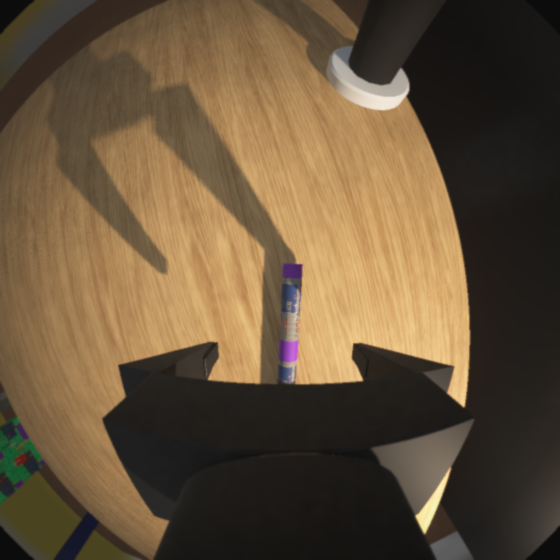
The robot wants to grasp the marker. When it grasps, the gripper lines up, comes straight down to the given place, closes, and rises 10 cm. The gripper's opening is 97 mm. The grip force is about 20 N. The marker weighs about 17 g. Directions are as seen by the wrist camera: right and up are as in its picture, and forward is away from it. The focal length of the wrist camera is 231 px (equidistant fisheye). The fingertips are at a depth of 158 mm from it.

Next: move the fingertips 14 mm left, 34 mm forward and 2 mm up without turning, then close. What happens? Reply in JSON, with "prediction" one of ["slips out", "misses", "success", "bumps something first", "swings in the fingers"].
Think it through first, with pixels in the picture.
Open fingertips: (212, 336) and (324, 338)
Their height above the table: 5 mm
Way in: clear.
The fingers overlap it by 11 mm from their tips.
Width at the pads: 16 mm
Once gripped, the pads press on it head-on.
Weight: about 17 g
Center of mass: (288, 347), 7 mm horizontally from the middle of where it's gripped
The pads can hold that.
Answer: {"prediction": "success"}

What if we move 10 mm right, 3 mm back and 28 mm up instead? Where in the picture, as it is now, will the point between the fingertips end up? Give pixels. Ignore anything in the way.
(300, 313)

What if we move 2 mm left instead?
(283, 352)

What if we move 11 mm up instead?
(285, 337)

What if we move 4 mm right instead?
(291, 352)

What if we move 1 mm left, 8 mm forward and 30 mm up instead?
(284, 309)
